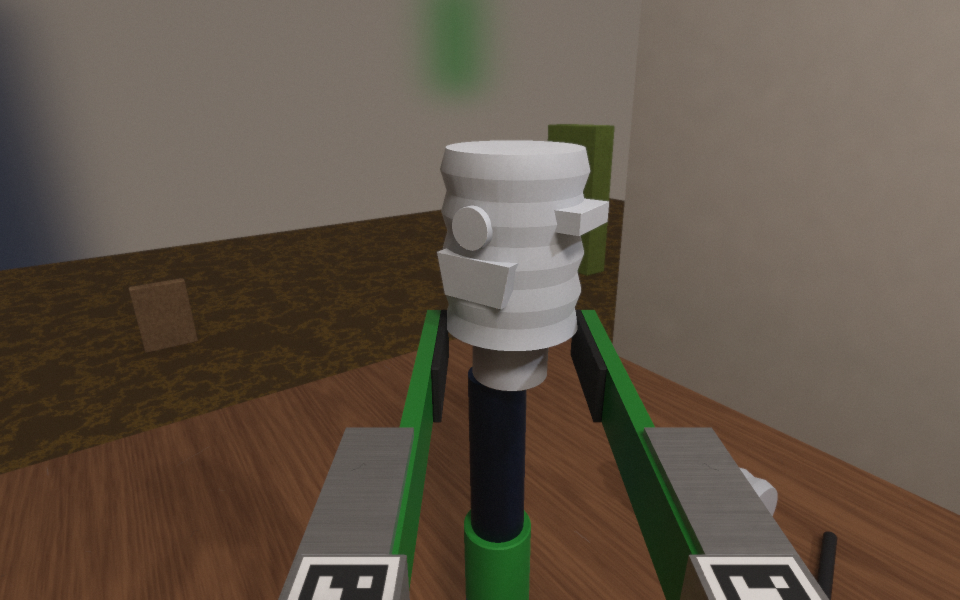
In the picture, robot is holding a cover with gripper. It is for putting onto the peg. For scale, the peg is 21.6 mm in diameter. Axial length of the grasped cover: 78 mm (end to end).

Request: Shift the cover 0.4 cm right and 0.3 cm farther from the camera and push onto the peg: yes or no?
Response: No. That move goes the wrong way. Shift the cover 0.4 cm left and 0.3 cm farther from the camera. Then slide it straight on.
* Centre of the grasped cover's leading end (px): [509, 371]
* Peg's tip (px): [497, 373]
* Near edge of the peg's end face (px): [496, 388]
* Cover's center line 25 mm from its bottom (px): [511, 307]
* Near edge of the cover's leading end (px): [510, 391]
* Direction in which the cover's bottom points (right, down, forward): [0.00, 0.93, 0.37]
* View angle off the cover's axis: 60 deg
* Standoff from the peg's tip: 0.2 cm
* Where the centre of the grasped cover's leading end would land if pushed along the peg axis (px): [509, 377]
